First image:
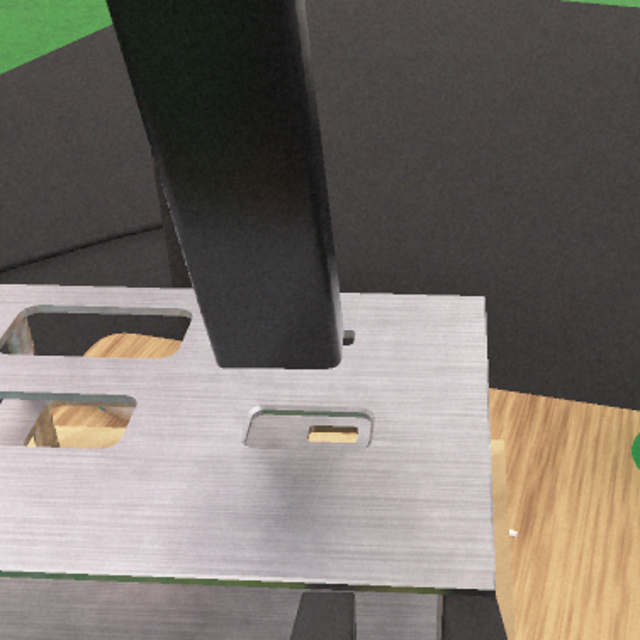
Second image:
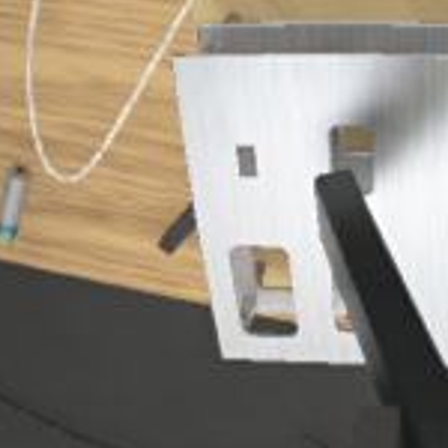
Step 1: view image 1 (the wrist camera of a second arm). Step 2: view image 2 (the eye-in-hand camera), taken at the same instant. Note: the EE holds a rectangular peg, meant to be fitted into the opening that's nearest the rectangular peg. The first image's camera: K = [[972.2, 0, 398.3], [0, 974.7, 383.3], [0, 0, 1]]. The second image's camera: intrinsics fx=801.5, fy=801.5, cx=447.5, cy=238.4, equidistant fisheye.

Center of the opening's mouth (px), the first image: (308,427)
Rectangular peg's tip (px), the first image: (280,343)
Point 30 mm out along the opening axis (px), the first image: (297,267)
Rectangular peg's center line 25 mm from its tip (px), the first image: (257,231)
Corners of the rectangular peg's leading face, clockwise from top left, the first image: (222,318), (344,318), (341,368), (213,368)
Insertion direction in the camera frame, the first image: [0.00, 0.82, 0.58]
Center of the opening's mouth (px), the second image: (351,162)
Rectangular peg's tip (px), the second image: (335,206)
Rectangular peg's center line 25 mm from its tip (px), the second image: (360,264)
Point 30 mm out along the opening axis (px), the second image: (338,227)
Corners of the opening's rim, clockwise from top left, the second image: (329,127), (370,127), (372,196), (333,195)
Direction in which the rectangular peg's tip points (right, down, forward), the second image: [-0.33, -0.56, 0.76]
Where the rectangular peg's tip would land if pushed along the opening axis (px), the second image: (342,175)
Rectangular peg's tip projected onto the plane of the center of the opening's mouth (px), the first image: (286,417)

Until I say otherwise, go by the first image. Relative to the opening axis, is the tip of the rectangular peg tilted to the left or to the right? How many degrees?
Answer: 4° right

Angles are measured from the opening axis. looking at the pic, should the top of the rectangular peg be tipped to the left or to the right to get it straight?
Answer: right

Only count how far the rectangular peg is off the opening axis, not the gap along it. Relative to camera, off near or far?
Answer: Far

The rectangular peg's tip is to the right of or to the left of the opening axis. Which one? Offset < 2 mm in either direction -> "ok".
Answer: Left

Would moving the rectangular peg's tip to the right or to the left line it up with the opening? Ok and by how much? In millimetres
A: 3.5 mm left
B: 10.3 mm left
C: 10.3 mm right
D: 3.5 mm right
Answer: D

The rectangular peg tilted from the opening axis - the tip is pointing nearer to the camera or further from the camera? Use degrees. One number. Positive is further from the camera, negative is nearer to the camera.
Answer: +19

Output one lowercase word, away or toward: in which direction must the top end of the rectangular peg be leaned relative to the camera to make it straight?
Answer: away

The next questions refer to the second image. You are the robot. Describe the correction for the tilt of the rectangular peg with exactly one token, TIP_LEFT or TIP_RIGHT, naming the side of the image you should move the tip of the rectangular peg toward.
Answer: TIP_RIGHT

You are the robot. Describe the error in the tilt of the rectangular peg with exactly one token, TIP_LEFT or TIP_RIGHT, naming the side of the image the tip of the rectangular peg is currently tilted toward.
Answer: TIP_LEFT
